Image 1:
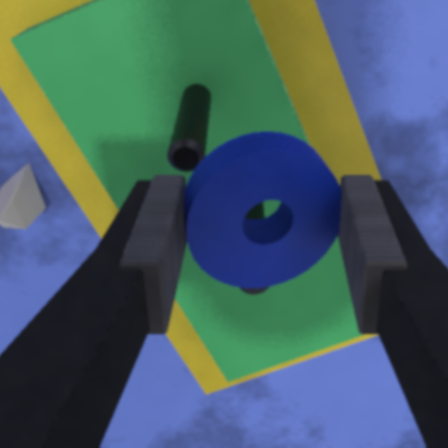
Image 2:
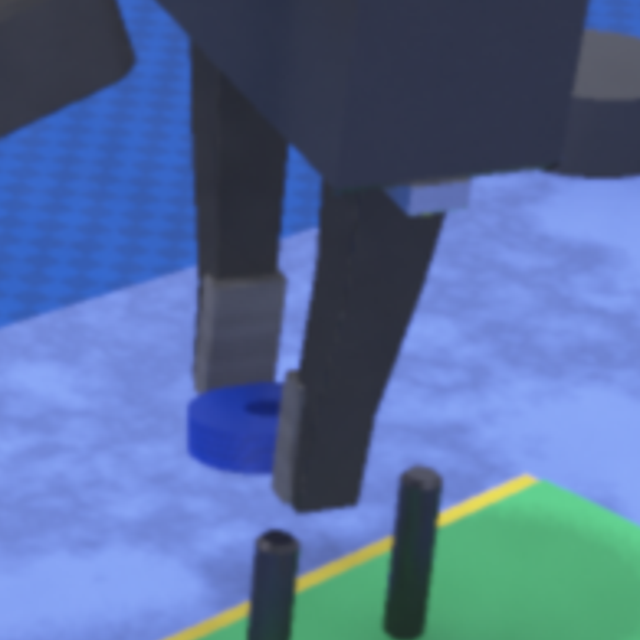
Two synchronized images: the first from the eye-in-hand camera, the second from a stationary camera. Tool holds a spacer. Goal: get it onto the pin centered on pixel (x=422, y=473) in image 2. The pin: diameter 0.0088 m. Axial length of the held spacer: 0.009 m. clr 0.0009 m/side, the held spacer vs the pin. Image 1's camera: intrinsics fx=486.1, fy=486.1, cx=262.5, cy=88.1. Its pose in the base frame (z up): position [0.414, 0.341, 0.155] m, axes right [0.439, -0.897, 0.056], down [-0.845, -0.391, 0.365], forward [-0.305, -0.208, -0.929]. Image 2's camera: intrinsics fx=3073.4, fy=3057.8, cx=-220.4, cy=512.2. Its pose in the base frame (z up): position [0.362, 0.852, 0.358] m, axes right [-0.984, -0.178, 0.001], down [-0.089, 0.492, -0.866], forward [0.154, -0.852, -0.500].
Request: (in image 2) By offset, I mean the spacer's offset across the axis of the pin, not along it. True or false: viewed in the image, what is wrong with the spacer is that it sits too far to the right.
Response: False
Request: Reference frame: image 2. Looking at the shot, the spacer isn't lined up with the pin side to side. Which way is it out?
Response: Left
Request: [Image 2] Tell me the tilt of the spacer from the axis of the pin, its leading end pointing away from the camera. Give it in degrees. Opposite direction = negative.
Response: -9.0
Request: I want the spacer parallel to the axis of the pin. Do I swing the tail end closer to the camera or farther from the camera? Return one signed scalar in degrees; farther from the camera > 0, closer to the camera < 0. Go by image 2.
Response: -9.0
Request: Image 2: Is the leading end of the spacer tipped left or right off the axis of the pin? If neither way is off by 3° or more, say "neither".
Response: right
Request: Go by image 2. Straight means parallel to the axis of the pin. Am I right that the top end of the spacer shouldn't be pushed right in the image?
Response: No
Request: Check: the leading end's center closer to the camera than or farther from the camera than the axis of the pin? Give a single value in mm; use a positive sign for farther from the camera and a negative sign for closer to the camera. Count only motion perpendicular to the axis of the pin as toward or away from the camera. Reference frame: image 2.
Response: -15.2
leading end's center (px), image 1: [258, 199]
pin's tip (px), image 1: [254, 285]
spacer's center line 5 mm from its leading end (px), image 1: [263, 212]
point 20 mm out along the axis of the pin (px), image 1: [258, 351]
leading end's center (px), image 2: [270, 448]
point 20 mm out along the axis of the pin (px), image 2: [432, 385]
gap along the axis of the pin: 10.4 mm
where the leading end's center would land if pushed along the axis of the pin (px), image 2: [266, 494]
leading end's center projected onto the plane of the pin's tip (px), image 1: [256, 173]
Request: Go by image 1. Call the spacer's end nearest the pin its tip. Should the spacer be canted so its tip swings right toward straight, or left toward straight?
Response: Right
